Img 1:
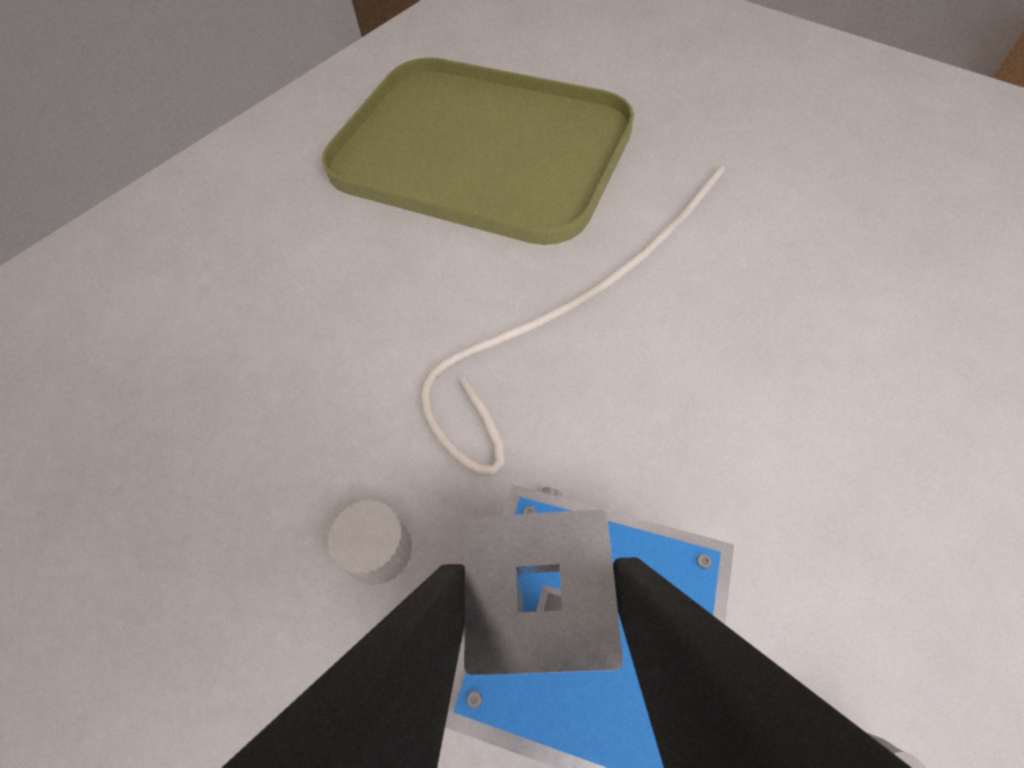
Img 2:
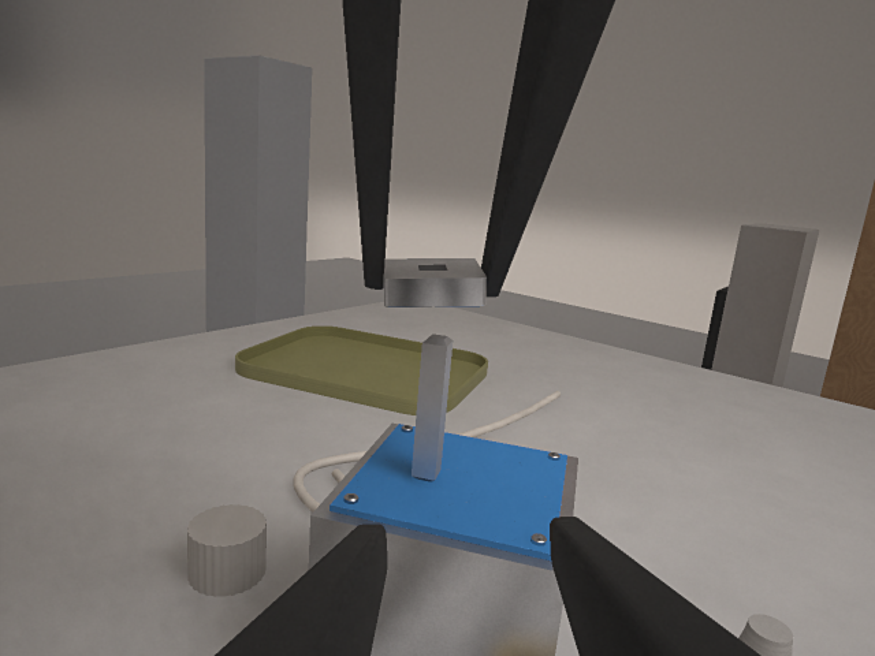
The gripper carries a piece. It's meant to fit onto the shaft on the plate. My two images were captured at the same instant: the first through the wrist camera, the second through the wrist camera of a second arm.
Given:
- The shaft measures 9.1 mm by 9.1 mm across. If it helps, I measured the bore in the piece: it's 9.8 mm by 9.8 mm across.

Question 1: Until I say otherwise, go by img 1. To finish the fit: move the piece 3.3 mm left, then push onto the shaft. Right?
No. That move goes the wrong way. Tilt the piece's tail end 5° right and 3° up in the image, pivoting on its bottom. Roll it 18° clockwise, as seen from its tail end. Move the piece 3.3 mm right. Then push it straight on.

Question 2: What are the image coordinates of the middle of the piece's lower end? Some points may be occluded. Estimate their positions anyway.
[542, 594]

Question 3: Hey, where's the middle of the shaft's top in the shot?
[555, 605]

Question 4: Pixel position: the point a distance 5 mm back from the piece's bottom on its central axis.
[540, 591]

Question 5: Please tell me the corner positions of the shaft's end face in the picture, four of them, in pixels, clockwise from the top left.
[548, 592], [568, 598], [563, 619], [542, 613]

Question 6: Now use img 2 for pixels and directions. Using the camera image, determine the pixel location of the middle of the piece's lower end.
[432, 294]

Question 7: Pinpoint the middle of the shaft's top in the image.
[438, 336]

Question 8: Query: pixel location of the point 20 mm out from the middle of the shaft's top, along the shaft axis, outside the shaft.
[443, 281]

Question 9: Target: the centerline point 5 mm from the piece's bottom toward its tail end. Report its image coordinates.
[432, 280]

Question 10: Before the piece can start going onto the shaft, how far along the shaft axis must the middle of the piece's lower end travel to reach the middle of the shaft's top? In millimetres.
15.1 mm

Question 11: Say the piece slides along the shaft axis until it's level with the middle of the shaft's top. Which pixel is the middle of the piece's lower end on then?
[429, 335]

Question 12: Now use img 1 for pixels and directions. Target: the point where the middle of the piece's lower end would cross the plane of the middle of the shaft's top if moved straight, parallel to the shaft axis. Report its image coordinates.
[542, 605]
